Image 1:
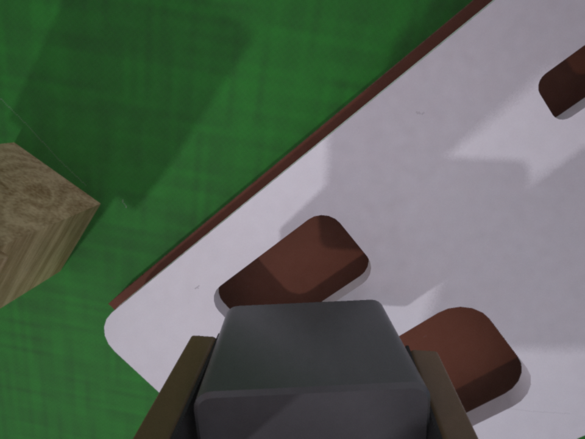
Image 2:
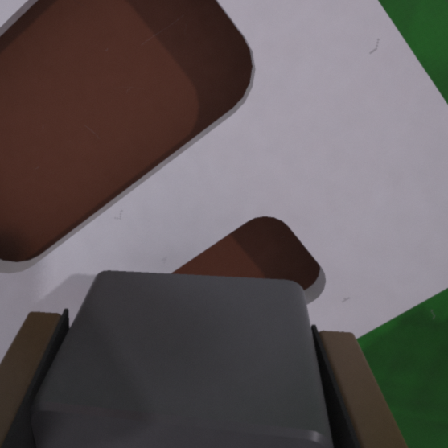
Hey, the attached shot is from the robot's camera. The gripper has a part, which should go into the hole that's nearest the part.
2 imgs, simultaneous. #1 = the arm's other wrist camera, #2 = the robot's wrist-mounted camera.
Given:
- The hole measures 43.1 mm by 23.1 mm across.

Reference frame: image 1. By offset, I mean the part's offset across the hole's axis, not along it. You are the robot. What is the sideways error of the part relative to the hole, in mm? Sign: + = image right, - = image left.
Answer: +5.6 mm
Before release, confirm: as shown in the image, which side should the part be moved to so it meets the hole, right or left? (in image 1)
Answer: Left
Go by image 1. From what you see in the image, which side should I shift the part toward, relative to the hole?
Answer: The left
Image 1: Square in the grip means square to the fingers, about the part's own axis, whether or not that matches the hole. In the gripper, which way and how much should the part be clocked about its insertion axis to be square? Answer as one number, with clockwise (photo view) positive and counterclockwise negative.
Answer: 4°
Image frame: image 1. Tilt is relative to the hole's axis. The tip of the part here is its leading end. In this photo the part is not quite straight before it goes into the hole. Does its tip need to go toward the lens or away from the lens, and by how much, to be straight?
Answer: Toward the lens, 5°
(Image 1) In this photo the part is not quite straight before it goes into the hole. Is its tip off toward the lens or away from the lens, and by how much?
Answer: Away from the lens, 5°
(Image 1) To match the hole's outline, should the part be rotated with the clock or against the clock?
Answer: against
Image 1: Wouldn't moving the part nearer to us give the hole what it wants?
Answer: Yes
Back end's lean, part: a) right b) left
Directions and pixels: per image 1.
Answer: a
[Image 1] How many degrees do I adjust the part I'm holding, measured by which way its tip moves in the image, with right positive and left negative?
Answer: 5°
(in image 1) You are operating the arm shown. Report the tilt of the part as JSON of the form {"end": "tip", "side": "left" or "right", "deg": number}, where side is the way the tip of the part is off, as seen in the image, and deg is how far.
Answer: {"end": "tip", "side": "left", "deg": 5}
